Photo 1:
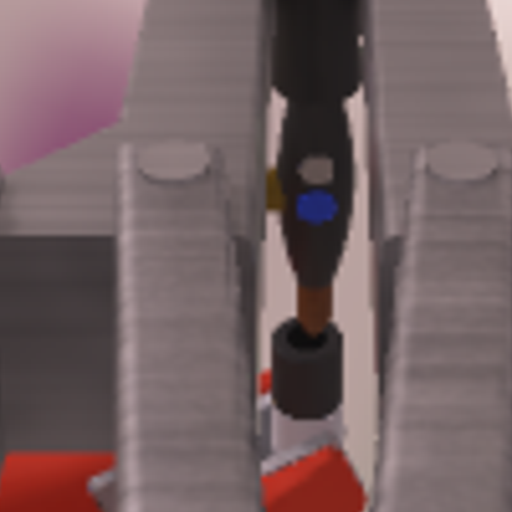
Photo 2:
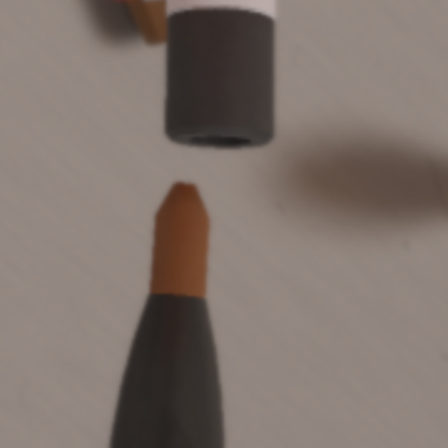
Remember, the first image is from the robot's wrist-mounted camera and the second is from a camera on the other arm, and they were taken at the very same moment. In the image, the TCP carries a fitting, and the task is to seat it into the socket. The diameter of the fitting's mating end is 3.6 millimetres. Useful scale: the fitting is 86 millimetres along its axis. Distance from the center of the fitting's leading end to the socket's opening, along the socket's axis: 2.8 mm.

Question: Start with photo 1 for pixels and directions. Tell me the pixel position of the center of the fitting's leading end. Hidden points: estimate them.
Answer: (314, 329)

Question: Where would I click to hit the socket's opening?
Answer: (307, 336)

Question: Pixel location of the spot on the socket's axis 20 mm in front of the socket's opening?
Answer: (306, 179)

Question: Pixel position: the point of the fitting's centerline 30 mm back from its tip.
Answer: (316, 93)

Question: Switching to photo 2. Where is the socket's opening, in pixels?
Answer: (219, 141)

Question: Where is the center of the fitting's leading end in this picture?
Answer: (184, 183)

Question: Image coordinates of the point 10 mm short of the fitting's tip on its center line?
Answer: (174, 344)

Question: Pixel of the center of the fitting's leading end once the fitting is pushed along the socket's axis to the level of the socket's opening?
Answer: (185, 140)

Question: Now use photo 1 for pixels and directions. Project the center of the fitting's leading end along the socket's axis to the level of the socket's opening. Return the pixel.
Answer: (314, 350)

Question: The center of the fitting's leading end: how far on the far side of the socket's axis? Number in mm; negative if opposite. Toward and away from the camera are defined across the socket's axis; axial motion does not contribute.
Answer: -2

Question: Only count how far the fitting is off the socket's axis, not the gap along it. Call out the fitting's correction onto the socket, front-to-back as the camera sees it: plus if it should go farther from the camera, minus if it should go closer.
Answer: +2 mm

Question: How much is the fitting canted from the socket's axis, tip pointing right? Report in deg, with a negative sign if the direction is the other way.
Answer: -0.3

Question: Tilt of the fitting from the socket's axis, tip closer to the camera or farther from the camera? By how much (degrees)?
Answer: farther, 2.8°

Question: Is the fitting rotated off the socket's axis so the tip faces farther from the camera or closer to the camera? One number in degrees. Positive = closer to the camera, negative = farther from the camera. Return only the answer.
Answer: -2.8
